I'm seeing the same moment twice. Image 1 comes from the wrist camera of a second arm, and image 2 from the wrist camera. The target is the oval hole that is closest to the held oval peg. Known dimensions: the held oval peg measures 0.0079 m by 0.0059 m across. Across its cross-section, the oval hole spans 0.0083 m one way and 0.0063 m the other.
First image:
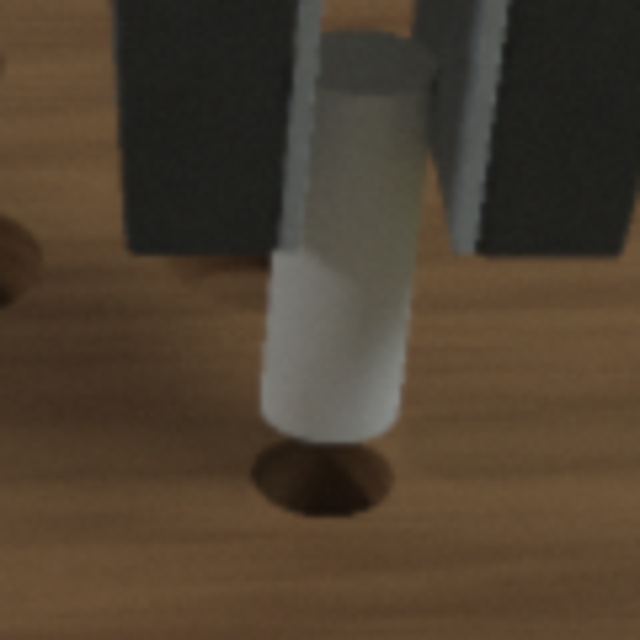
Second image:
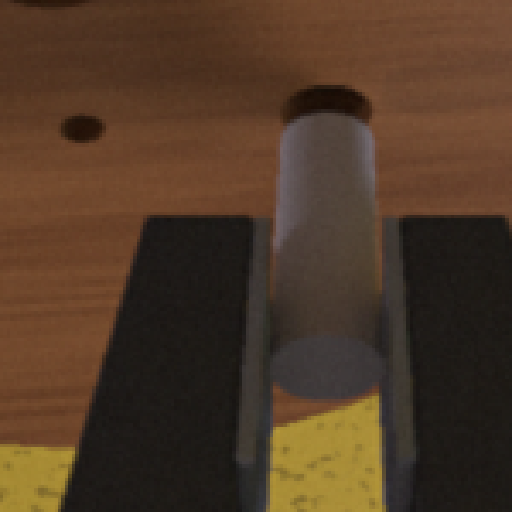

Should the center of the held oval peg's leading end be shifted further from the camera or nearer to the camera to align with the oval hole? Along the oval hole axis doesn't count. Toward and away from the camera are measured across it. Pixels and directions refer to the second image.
Further
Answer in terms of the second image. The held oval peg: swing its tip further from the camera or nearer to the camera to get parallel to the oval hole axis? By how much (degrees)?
Nearer, 4°
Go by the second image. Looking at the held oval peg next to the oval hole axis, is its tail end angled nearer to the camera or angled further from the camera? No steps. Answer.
Nearer
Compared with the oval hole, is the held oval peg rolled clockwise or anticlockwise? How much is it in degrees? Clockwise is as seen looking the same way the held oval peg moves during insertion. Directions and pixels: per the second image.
Clockwise, 4°
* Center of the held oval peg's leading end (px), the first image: (328, 406)
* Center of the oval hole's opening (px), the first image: (322, 475)
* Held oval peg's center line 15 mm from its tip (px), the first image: (350, 201)
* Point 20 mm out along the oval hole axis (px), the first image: (361, 222)
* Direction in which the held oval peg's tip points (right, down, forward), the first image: [-0.03, 0.85, 0.52]
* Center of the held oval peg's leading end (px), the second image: (327, 141)
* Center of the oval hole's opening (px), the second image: (326, 112)
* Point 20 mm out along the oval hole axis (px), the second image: (331, 289)
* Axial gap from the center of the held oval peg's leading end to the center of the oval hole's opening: 4.8 mm
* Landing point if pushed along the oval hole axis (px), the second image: (326, 104)
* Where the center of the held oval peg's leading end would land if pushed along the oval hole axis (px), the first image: (320, 463)
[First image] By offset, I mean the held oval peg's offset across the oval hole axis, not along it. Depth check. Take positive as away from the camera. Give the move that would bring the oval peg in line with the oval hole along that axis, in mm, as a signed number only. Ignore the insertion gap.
-0.9
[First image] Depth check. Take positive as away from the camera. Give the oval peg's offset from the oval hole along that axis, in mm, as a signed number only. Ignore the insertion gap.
+0.9
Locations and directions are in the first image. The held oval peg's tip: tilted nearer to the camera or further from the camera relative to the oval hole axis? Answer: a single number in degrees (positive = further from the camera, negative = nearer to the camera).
-3
